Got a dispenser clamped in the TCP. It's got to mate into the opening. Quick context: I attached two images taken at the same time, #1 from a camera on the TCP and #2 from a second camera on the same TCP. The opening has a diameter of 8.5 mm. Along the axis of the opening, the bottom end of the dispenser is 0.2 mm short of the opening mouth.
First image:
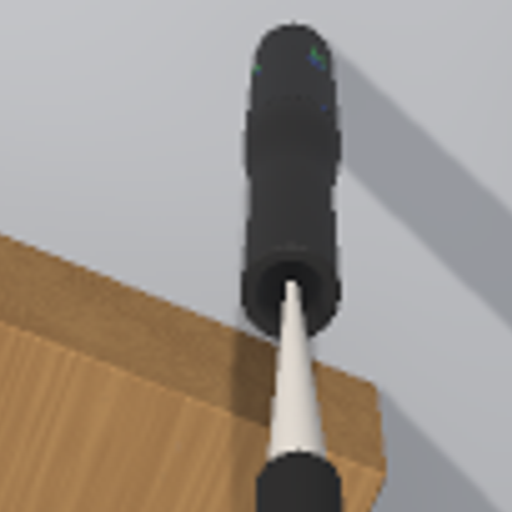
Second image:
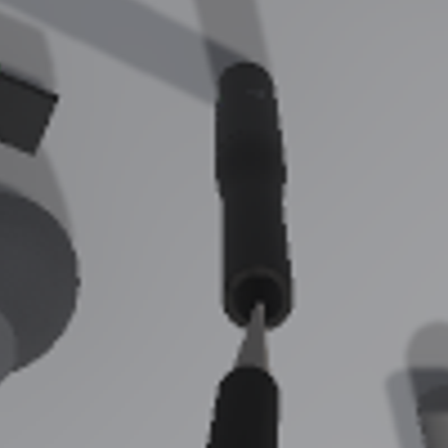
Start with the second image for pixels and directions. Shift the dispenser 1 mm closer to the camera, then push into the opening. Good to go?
Not yet. Tilt the dispenser's rear end 2.4° right and 6.6° farther from the camera, pivoting on its tip. Then make that move, and slide it straight in.
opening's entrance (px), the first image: x=290, y=294
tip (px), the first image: x=291, y=284
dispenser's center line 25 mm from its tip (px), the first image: x=294, y=371
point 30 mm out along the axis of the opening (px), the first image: x=289, y=369
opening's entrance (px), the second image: x=258, y=298
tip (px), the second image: x=259, y=306
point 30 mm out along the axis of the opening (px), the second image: x=262, y=366
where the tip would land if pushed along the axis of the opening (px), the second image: x=259, y=305
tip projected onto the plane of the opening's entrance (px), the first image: x=291, y=284
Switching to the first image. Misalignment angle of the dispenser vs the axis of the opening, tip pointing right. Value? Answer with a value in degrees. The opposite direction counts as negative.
-0.9
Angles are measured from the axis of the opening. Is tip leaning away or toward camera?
toward
